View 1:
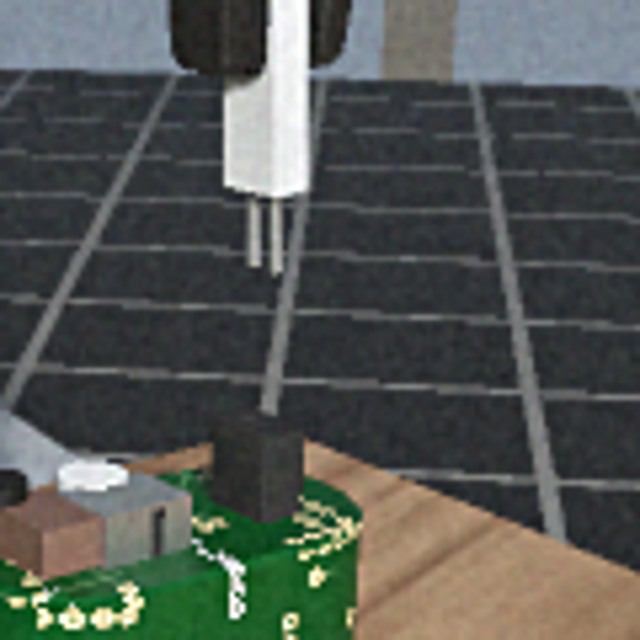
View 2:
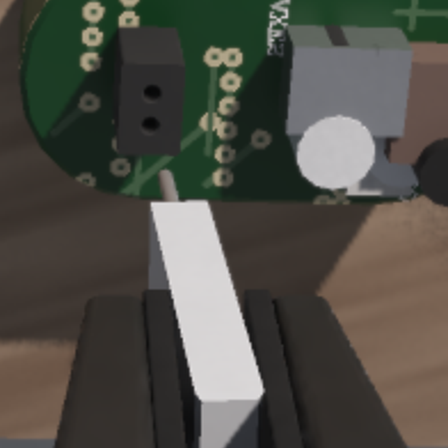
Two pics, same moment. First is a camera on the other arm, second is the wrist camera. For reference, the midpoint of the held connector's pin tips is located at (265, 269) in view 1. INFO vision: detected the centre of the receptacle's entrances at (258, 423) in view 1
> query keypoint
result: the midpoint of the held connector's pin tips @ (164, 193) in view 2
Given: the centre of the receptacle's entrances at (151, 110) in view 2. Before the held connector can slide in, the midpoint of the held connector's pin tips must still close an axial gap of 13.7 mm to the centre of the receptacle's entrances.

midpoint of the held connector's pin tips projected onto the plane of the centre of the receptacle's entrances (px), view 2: (151, 111)
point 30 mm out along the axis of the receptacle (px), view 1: (274, 75)
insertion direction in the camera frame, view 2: [-0.02, -0.36, 0.93]
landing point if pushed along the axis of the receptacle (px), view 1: (258, 422)

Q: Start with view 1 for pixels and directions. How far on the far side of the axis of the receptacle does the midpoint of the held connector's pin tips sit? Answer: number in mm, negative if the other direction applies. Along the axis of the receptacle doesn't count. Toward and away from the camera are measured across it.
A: 0.1
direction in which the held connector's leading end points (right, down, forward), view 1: [0.05, 0.93, 0.36]
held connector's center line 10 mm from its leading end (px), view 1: (264, 152)

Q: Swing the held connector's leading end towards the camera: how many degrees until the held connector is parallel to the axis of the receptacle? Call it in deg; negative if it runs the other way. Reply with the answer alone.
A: 1

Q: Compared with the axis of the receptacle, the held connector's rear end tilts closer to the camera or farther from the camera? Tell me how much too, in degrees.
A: 1° closer
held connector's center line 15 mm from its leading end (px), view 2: (194, 312)

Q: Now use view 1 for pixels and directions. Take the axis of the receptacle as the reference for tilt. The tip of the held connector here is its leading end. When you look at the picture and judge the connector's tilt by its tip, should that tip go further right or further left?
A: The tip should go further left.

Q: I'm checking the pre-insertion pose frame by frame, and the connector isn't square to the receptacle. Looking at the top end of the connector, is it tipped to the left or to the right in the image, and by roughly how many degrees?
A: To the left, about 3°

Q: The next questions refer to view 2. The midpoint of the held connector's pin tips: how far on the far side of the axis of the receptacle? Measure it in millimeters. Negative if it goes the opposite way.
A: 0.1

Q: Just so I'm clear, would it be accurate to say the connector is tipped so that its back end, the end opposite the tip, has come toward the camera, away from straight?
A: No

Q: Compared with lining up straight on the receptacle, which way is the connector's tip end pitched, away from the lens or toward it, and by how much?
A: Toward the lens, 2°

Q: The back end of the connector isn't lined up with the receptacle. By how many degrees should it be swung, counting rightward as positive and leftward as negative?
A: -2°

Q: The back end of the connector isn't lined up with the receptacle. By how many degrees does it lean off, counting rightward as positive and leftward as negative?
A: +2°
